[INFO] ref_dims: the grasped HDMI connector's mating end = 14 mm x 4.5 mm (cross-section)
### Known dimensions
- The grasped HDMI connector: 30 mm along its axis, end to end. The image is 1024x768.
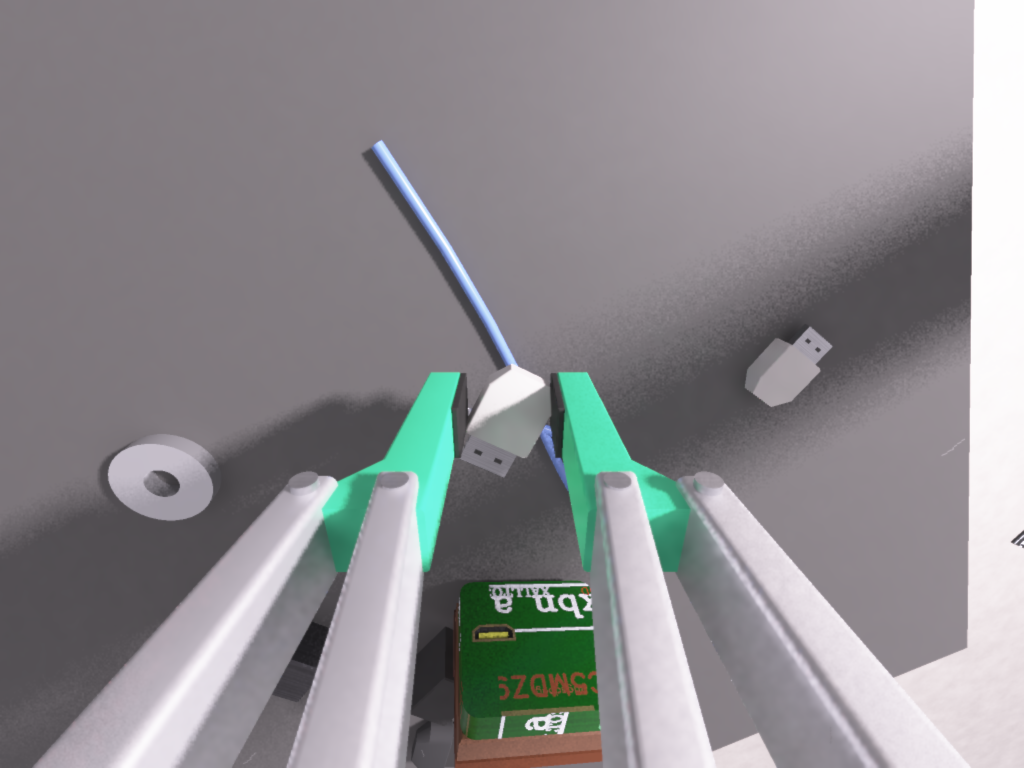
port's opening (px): (493, 632)
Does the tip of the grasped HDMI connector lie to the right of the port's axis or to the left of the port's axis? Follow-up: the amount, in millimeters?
left, 10.8 mm
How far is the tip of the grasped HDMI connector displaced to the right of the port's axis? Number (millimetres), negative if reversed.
-10.8
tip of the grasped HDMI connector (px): (481, 464)
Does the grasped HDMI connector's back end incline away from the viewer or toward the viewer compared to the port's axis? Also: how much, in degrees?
away, 6°
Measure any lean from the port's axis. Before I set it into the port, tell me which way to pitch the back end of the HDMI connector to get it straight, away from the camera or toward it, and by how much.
Toward the camera by 6°
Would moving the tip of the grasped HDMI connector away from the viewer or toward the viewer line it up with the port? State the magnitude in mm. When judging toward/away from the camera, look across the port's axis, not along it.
away, 10.4 mm
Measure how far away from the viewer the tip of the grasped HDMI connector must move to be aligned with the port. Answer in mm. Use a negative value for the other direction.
10.4
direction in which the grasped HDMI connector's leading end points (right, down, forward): [-0.45, 0.85, 0.28]
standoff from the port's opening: 81.4 mm
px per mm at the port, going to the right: 2.6
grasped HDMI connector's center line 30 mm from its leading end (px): (530, 375)
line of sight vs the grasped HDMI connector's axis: 63°
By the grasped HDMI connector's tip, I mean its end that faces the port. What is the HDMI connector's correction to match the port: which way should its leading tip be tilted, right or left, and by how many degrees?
Right, 20 degrees
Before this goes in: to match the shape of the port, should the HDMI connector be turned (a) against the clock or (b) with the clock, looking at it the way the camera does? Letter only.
a
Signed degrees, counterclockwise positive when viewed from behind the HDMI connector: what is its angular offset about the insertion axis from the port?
-7
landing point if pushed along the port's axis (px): (461, 655)
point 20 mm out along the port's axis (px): (499, 594)
